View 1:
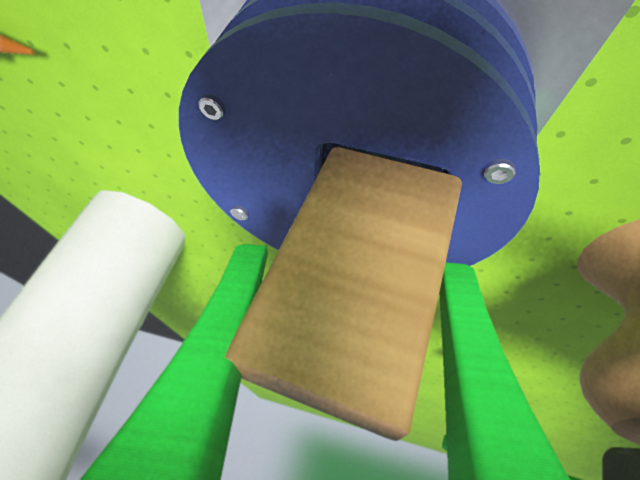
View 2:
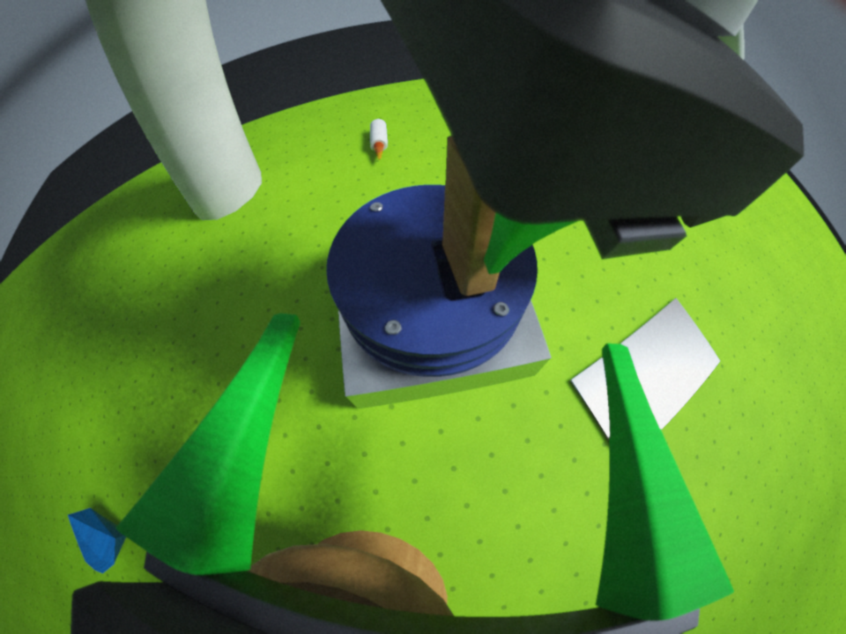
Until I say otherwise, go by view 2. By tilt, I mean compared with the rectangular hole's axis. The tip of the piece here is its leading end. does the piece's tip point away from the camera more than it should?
no

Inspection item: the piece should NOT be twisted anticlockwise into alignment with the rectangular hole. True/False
True

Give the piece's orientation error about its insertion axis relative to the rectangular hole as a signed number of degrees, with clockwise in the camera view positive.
-3.4°

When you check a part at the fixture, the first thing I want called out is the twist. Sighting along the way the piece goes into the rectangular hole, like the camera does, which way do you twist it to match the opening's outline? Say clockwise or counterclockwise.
clockwise

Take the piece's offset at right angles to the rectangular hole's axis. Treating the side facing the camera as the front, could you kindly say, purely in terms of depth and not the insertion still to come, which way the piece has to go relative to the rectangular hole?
Toward the back

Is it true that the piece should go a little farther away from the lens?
Yes

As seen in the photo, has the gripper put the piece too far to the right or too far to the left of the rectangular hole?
It has put it too far to the right.

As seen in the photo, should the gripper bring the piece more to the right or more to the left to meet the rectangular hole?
It should bring it more to the left.

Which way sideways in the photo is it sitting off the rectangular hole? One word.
right
